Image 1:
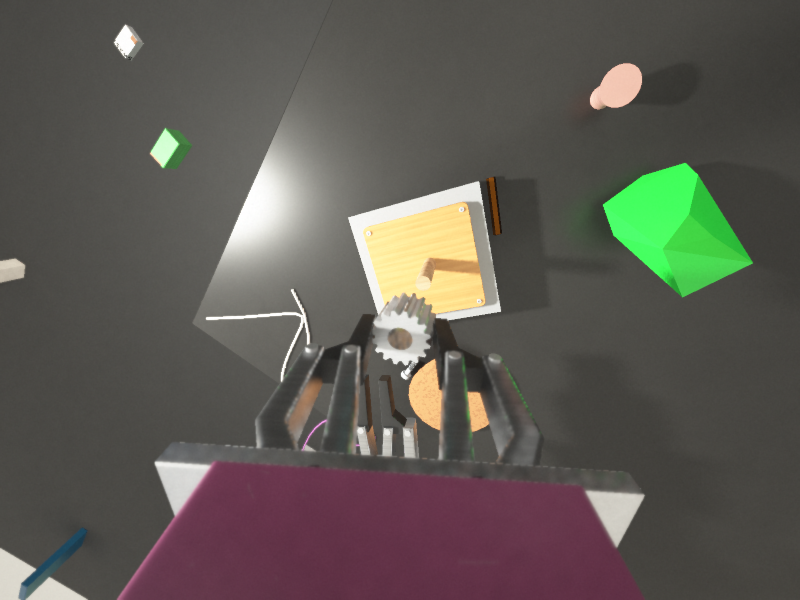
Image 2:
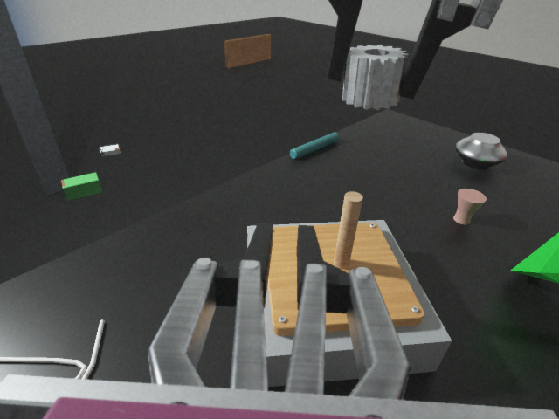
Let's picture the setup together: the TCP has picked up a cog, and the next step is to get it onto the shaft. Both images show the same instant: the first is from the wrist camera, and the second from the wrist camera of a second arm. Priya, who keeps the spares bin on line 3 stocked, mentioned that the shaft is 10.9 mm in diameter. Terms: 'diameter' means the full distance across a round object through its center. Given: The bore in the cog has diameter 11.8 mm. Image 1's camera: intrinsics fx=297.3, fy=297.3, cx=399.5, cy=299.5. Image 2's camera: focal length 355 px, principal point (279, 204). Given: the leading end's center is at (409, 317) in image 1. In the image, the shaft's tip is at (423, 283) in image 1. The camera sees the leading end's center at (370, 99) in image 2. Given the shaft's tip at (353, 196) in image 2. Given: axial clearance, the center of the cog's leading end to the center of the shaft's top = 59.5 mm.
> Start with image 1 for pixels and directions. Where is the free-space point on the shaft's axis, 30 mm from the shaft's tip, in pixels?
(417, 298)
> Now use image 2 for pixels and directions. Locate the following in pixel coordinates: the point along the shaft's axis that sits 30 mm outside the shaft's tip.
(361, 151)
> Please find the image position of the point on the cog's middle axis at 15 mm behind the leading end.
(374, 68)
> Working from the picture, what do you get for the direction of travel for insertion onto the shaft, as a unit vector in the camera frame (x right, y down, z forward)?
[-0.03, 0.81, 0.58]
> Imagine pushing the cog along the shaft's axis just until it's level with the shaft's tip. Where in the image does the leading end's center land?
(352, 195)
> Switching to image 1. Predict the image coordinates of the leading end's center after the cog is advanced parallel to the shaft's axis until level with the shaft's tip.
(422, 282)
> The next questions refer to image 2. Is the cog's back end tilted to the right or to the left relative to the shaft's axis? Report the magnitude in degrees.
2° left
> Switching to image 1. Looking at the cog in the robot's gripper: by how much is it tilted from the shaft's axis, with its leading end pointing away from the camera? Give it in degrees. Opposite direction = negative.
-2
